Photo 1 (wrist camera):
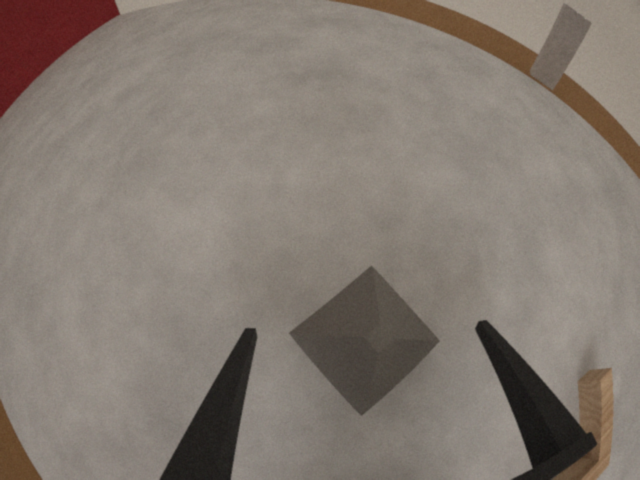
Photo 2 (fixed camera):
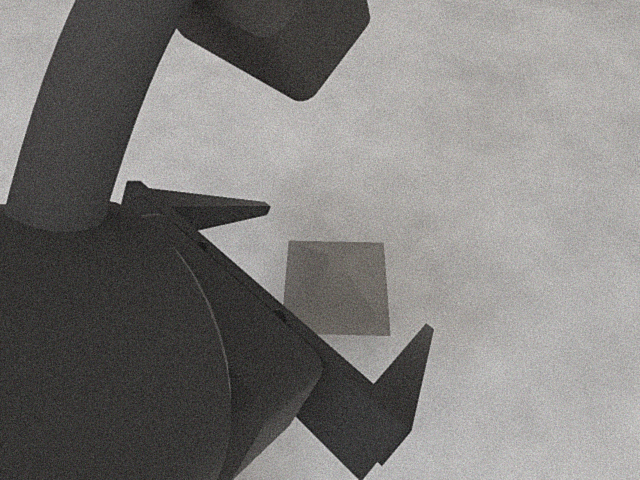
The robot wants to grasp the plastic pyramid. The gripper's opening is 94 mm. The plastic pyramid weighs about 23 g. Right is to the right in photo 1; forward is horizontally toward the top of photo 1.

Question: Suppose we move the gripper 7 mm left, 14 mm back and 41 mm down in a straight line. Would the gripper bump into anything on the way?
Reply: Yes.
